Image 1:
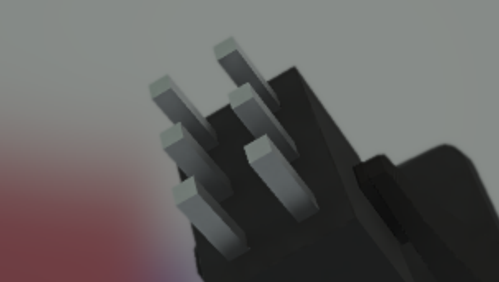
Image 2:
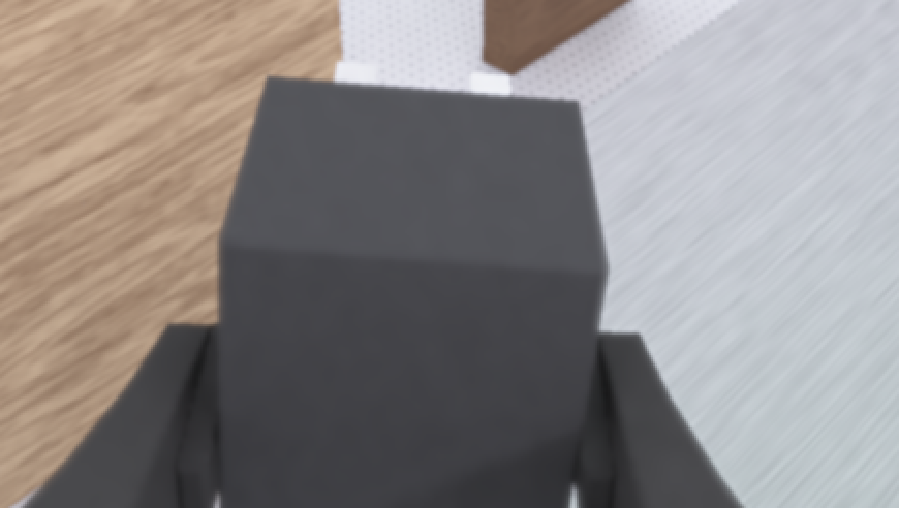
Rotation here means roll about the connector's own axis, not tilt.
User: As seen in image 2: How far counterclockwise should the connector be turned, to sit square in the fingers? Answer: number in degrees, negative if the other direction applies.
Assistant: 4
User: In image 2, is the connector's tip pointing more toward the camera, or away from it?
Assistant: Away
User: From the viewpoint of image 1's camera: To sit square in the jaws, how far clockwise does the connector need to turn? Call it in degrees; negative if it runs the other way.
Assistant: 4
